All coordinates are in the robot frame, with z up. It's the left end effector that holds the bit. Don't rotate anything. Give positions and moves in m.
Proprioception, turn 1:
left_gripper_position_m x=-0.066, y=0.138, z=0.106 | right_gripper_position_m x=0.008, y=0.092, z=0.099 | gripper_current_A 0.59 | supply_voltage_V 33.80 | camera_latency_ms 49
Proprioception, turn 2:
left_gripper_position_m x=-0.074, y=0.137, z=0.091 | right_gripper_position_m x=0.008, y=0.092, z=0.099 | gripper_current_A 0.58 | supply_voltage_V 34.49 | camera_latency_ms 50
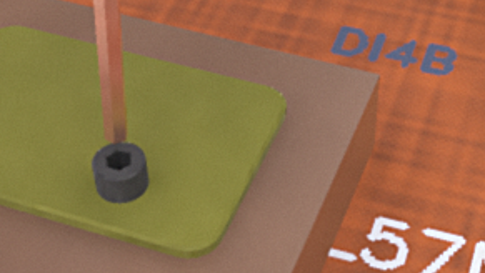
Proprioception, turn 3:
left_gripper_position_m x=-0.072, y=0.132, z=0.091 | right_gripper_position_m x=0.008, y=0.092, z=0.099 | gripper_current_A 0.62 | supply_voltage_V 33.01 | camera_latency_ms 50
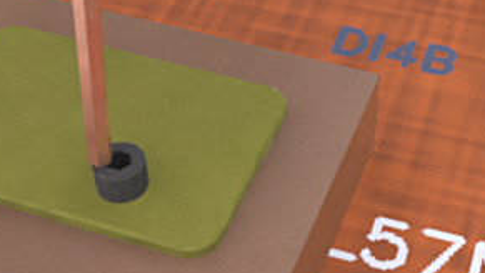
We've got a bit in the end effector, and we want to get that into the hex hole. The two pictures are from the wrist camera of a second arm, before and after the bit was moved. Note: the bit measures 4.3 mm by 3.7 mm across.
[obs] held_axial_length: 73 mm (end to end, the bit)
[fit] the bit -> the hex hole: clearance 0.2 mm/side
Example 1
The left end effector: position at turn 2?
x=-0.074, y=0.137, z=0.091
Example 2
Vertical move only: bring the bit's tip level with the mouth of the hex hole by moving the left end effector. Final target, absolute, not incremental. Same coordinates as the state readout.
x=-0.072, y=0.132, z=0.091
